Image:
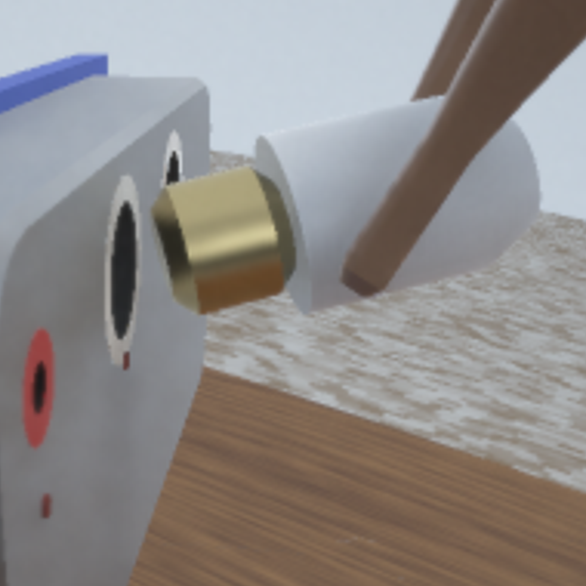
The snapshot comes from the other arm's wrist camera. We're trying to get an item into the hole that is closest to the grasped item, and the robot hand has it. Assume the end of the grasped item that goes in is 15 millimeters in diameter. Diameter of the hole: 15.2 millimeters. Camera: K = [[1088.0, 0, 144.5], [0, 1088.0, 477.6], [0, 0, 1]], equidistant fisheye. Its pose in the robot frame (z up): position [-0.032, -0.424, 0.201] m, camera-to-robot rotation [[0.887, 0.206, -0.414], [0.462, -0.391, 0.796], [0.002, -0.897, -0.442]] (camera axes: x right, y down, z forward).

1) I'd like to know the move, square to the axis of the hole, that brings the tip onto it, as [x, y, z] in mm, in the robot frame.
[1.1, -3.6, -0.8]

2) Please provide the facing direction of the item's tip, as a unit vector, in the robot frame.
[-0.80, -0.55, -0.24]

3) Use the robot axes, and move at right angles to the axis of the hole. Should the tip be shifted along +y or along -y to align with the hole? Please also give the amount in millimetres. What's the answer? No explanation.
-y, 4 mm

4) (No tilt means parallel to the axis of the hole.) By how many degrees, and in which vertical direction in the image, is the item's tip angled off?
18° down

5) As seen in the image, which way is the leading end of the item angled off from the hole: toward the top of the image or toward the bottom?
bottom

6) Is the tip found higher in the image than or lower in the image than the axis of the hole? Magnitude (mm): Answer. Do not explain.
higher, 2 mm

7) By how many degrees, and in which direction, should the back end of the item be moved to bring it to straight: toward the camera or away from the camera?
13°, toward the camera

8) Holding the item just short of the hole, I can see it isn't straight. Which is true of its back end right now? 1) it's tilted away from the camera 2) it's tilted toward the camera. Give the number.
1

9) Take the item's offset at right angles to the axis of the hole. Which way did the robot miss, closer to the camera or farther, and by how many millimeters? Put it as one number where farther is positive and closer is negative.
+3 mm

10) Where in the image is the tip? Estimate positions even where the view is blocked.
[161, 256]

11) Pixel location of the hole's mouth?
[123, 270]

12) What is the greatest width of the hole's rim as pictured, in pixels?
139 px

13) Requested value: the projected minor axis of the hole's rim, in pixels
26 px

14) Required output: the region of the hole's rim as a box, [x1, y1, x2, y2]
[109, 200, 136, 340]

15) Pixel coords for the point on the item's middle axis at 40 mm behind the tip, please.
[492, 176]

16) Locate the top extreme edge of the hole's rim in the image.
[127, 200]

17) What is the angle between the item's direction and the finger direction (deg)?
49°

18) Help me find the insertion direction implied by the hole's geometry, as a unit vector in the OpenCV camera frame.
[-0.99, -0.08, 0.15]

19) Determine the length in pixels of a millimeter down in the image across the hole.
9.2

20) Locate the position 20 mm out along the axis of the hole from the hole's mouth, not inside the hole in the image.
[309, 280]

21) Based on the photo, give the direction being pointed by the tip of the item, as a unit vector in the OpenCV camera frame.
[-0.97, 0.26, 0.00]

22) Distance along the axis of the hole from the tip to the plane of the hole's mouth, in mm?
3 mm

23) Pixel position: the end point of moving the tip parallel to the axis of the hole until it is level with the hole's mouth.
[130, 254]
